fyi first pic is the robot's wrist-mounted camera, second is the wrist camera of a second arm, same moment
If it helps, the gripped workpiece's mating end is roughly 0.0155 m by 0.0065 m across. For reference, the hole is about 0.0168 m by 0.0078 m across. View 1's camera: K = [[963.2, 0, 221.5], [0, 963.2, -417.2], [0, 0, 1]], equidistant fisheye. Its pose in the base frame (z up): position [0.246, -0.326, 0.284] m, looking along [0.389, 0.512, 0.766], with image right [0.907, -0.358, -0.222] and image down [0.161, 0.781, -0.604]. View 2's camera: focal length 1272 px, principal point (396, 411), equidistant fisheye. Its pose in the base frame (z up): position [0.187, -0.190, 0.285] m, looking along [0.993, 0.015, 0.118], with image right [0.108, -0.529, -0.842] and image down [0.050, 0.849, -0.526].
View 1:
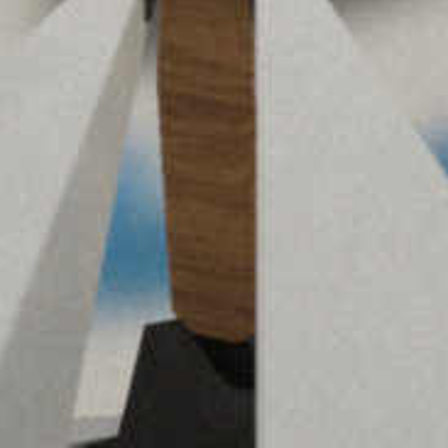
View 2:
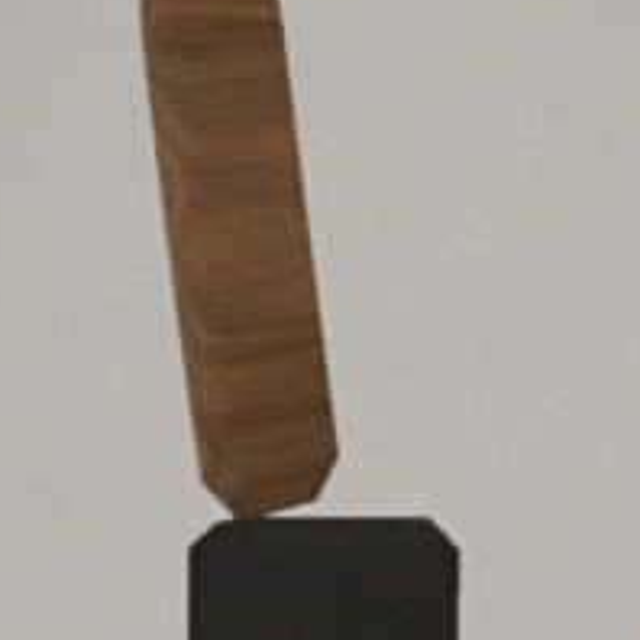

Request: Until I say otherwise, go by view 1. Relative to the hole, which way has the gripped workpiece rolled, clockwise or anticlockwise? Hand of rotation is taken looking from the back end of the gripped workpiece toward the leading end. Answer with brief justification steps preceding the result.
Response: Across its leading end, its midline runs from (192, 323) to (247, 336)
Matched to the hole, that would run from (205, 314) to (234, 346)
So it's rolled about 39° anticlockwise
Answer: Anticlockwise
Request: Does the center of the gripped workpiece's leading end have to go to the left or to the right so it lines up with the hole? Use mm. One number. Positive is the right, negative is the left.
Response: 2.7
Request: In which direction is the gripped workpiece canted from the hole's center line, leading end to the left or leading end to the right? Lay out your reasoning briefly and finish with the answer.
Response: Leading end at (219, 330)
50 mm back along its center line: (209, 75)
If it were straight, that would be at (287, 85)
The difference has a component of 78.1 px to the left
At about 7.34 px/mm, that's 78.1 / 7.34 = 10.6 mm
Its back end leans asin(10.6 / 50) = 12° that way, so its leading end points to the right
Answer: Right
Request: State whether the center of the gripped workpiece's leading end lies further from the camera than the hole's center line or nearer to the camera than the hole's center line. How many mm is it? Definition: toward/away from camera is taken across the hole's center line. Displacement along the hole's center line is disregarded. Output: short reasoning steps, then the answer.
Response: View 1: leading end at (219, 330), hole at (230, 354)
View 2: leading end at (276, 508), hole at (322, 520)
Let g be the gap along the axis, d the offset away from view 1's camera, and s the offset to the right in view 1
s ≈ -2.7 mm
In view 1 it looks 3.5 mm out along the axis: 0.69 g + 0.72 d + 0.01 s = 3.5
In view 2 it looks 1.2 mm out along the axis: 1.0 g + 0.02 d + 0.03 s = 1.2
Solving: g = 1.2 mm, d = 3.7 mm
Answer: 3.7 mm further
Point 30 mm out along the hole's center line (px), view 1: (270, 220)
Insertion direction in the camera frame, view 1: [-0.19, 0.98, 0.03]
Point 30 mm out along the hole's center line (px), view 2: (323, 220)
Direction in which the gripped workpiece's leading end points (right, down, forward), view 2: [0.13, 0.98, 0.12]
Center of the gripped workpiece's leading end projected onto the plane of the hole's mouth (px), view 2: (276, 520)
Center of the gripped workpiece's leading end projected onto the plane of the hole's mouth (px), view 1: (218, 334)
